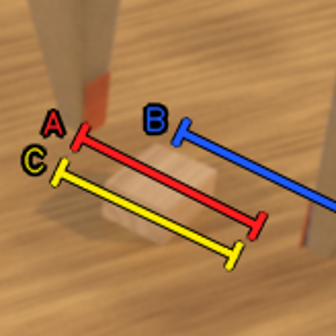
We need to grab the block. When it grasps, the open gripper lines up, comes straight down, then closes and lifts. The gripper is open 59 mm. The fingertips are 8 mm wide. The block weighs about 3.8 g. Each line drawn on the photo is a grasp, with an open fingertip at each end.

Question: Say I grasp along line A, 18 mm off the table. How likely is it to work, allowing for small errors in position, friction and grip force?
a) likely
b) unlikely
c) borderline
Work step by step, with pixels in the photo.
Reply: Open fingertips: [80, 137] and [257, 226]
Way in: clear.
Between the pads: nothing. They close 6 mm short of it.
Answer: b
